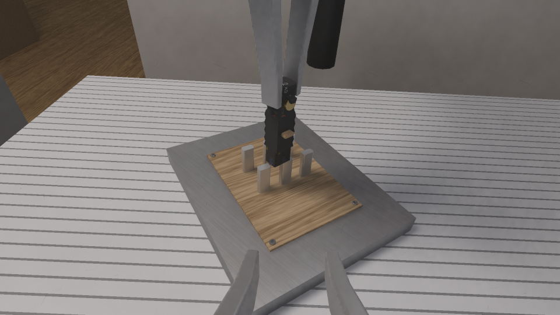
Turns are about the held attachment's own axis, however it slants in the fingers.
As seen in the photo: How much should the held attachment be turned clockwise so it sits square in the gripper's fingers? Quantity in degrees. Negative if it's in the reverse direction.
-16
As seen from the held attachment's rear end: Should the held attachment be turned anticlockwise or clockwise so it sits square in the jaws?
anticlockwise
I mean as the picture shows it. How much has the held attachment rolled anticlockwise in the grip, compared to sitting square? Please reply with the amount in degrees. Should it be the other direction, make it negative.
-16
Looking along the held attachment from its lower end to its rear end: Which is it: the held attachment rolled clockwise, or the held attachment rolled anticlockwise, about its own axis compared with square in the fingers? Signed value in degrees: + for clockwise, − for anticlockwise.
-16
